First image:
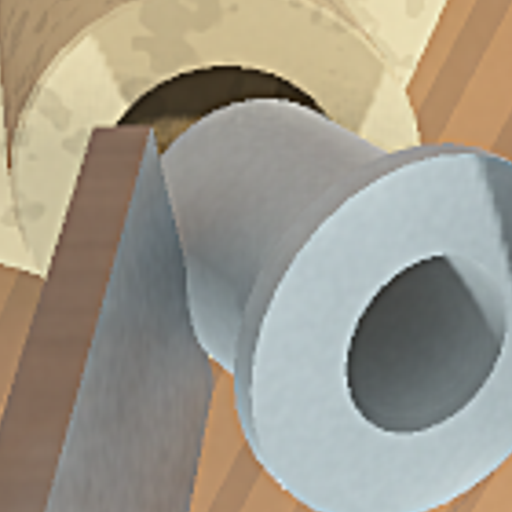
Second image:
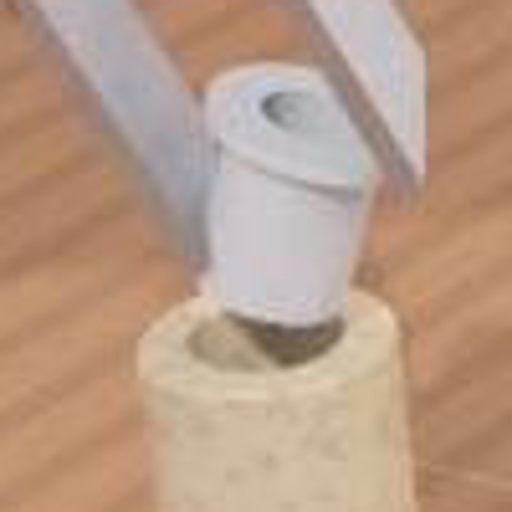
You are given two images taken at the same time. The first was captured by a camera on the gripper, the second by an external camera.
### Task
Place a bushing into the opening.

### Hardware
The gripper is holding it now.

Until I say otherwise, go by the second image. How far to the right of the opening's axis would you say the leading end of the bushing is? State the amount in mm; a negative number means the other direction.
+0.8
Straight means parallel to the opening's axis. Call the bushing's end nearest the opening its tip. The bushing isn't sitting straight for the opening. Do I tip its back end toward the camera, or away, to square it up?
Away
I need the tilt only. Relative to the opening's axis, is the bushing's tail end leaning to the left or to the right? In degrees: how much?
Right, 19°
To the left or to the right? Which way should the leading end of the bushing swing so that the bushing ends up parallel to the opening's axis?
Right
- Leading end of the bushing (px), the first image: [252, 223]
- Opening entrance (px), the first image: [225, 184]
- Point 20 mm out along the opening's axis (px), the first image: [274, 312]
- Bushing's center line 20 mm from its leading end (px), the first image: [415, 336]
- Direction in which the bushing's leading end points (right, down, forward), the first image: [-0.62, -0.40, 0.67]
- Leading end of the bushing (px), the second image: [267, 283]
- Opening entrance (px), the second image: [266, 336]
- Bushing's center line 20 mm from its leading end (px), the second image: [309, 127]
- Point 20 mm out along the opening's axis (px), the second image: [247, 174]
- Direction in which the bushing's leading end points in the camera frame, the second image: [-0.22, 0.87, 0.43]
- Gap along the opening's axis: 6.7 mm
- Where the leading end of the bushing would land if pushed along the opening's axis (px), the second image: [273, 336]
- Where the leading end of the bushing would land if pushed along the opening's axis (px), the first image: [237, 185]
